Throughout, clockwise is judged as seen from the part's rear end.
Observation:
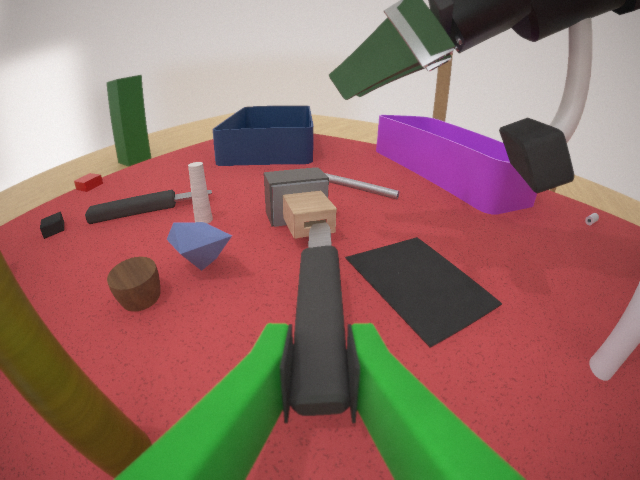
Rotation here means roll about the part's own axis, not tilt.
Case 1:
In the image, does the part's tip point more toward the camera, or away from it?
Away
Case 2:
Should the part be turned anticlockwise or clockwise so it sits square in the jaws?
Clockwise
